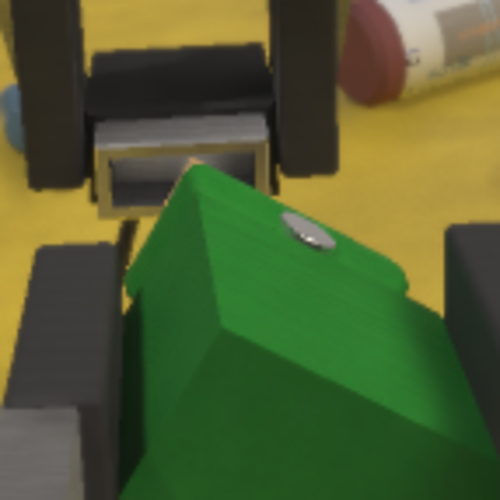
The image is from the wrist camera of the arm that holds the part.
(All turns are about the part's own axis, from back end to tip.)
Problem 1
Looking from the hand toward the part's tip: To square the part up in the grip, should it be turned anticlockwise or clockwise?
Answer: Anticlockwise
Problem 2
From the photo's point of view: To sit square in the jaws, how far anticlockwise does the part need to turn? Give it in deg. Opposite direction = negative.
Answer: 32
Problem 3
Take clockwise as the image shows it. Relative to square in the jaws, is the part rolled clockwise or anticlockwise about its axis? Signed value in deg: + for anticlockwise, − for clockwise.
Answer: -32
